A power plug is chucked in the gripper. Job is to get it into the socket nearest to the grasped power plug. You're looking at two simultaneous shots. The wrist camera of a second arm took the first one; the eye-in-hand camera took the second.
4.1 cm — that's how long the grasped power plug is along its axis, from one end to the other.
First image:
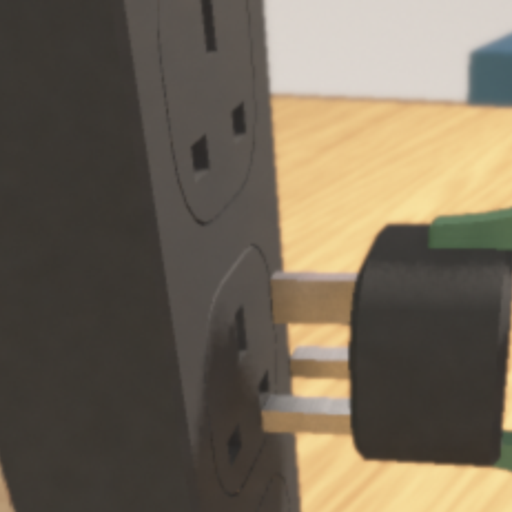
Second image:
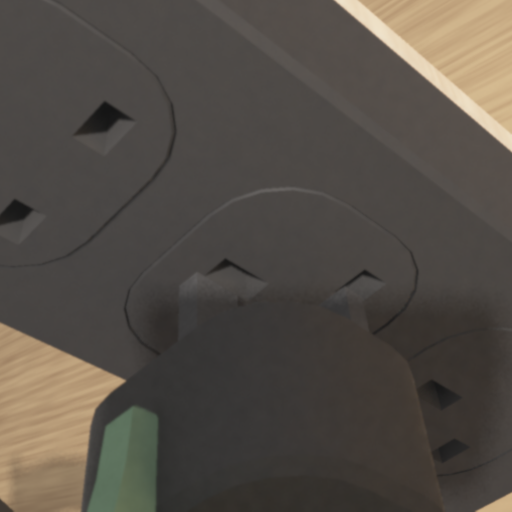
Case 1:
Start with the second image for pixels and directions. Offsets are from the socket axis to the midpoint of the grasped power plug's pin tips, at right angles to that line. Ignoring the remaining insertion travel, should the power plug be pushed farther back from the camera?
Yes.

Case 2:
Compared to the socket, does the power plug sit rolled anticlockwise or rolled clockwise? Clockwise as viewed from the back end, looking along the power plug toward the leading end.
clockwise
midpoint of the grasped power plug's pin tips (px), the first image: (275, 337)
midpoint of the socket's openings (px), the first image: (245, 370)
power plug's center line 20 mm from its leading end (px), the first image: (385, 340)
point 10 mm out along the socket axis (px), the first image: (297, 372)
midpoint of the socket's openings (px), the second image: (270, 299)
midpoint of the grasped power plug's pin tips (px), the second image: (244, 310)
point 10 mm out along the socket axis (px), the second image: (275, 347)
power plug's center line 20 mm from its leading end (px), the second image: (250, 419)
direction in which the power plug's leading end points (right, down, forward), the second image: [-0.06, -0.66, 0.75]
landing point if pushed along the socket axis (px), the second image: (243, 281)
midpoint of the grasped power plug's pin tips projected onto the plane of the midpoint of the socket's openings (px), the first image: (242, 337)
